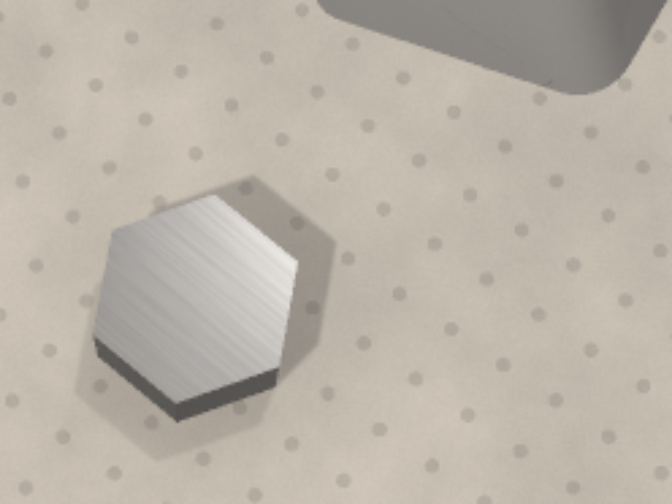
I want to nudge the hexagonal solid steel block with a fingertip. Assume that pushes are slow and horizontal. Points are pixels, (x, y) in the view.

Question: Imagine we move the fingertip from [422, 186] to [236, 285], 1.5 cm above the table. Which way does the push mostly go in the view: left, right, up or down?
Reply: left

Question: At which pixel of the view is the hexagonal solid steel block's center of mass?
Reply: [195, 310]

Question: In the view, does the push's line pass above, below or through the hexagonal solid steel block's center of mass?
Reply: Through it

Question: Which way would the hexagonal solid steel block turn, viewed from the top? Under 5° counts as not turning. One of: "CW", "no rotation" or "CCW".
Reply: no rotation
